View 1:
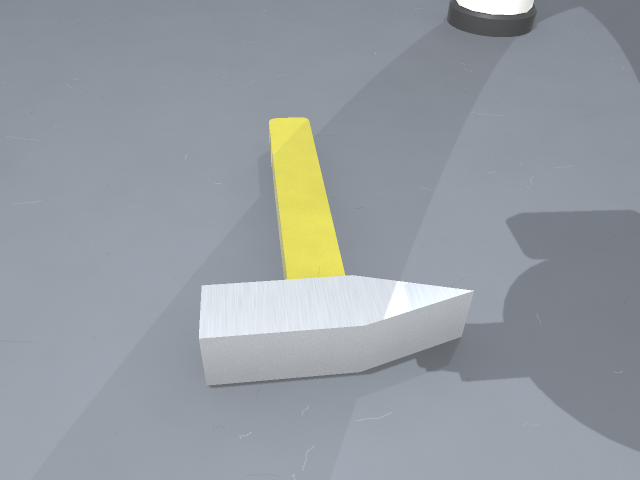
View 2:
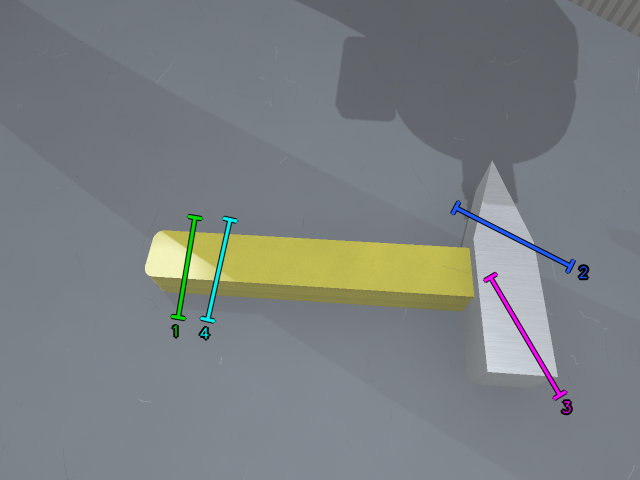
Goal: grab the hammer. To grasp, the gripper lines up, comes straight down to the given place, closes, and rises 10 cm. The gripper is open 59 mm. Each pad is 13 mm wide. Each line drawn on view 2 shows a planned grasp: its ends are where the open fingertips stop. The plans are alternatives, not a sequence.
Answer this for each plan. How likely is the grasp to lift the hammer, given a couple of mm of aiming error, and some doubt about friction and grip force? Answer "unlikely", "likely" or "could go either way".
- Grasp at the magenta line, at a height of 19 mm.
unlikely
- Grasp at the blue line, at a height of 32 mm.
unlikely
